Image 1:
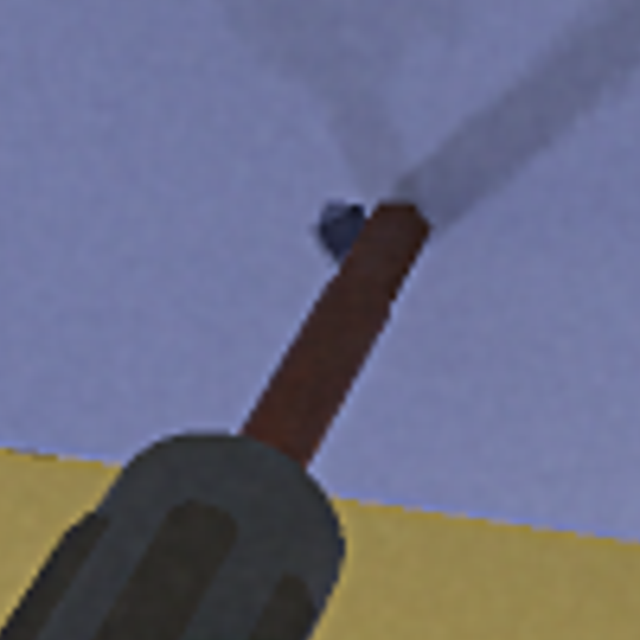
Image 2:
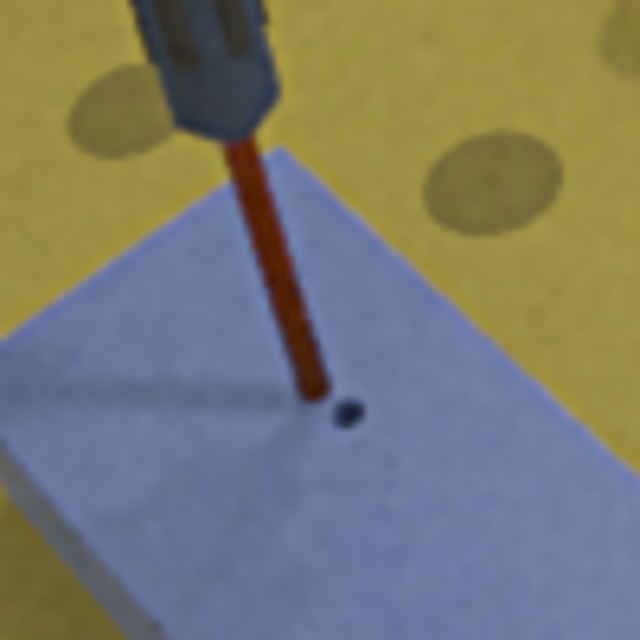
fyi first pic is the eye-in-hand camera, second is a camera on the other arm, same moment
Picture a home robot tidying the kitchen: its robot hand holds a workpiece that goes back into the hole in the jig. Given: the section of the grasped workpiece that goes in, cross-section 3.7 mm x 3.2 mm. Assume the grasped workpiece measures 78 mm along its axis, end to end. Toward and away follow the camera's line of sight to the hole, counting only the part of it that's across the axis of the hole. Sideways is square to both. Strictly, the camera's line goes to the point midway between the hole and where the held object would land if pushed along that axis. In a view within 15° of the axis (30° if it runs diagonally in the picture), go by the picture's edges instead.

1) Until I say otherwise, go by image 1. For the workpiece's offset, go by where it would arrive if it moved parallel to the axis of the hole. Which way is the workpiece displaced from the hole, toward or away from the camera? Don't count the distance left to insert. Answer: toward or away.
toward

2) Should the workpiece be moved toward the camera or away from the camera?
away from the camera

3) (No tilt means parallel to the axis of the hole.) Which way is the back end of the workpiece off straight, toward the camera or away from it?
Toward the camera, by 9°.

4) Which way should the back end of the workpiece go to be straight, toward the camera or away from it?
Away from the camera, by 9°.
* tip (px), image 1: (400, 226)
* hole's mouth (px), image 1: (344, 233)
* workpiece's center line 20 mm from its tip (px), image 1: (308, 389)
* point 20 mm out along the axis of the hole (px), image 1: (147, 339)
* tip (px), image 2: (316, 395)
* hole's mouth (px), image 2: (346, 413)
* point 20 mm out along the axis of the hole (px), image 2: (301, 288)
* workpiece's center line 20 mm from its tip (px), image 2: (266, 234)
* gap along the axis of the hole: 0.0005 m
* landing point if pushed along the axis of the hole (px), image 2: (317, 398)
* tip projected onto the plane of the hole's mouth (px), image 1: (404, 223)
